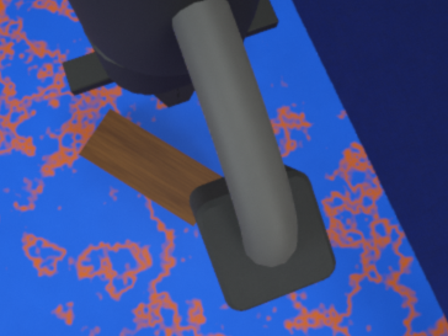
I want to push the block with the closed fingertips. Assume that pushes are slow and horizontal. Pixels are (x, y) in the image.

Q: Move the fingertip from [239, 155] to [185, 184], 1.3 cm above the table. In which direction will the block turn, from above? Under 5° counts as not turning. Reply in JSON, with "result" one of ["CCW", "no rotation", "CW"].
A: {"result": "CW"}

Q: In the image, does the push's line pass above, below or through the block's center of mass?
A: Below it

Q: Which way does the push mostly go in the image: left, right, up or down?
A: left
